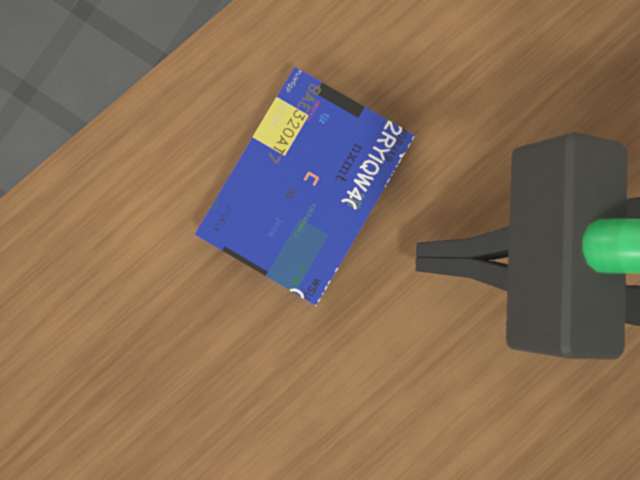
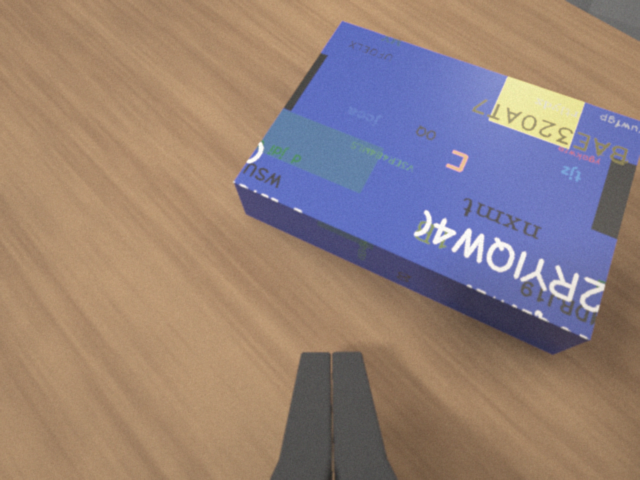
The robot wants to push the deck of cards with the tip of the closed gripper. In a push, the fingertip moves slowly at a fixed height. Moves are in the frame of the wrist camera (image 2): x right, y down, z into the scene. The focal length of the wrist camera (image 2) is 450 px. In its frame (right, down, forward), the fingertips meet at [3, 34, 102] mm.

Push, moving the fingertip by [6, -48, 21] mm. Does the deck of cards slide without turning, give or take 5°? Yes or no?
No
